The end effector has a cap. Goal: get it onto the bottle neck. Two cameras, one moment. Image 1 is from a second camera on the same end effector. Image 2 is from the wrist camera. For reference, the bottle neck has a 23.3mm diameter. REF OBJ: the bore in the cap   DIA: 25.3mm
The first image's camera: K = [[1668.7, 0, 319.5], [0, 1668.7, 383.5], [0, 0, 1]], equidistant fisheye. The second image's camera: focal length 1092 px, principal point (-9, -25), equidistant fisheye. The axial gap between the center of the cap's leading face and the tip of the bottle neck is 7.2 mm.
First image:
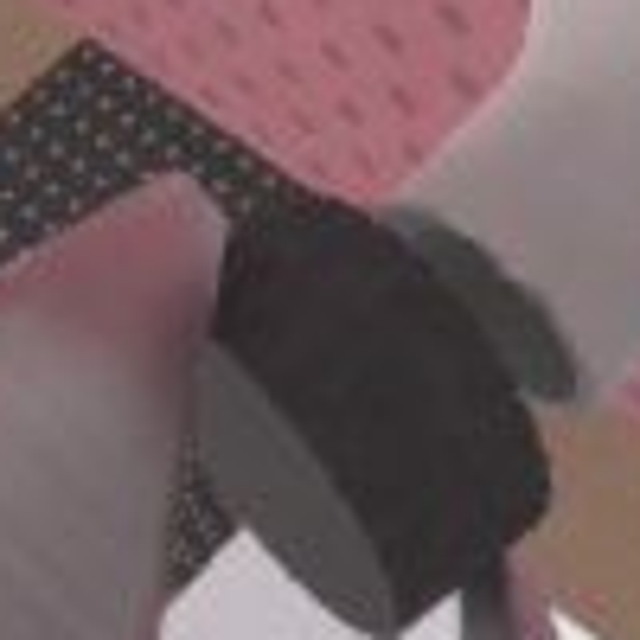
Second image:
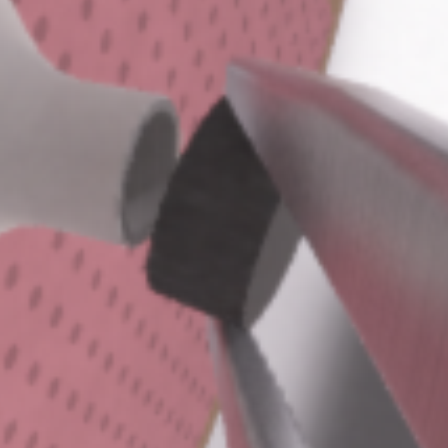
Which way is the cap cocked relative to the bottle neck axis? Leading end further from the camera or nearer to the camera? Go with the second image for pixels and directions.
Nearer
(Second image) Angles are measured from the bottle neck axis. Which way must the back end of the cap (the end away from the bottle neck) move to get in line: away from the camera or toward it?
Toward it
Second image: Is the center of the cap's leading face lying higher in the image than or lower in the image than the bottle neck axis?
Lower
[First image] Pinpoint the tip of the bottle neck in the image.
(483, 314)
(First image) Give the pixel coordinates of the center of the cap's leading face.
(412, 363)
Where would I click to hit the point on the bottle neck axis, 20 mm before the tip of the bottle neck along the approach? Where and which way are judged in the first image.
(308, 497)
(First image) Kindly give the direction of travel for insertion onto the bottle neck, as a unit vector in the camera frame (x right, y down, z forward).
[0.68, -0.69, 0.23]
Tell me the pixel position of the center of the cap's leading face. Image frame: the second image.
(195, 194)
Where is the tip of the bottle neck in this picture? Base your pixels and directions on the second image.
(152, 172)
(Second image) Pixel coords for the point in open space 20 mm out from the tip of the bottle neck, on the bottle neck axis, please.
(282, 199)
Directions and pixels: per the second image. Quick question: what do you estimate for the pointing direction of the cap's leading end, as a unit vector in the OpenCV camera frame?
[-0.83, -0.28, 0.48]
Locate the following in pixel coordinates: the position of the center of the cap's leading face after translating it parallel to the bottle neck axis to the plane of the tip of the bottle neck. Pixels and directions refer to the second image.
(150, 184)
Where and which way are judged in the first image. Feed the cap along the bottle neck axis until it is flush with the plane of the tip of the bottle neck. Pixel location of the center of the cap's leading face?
(474, 299)
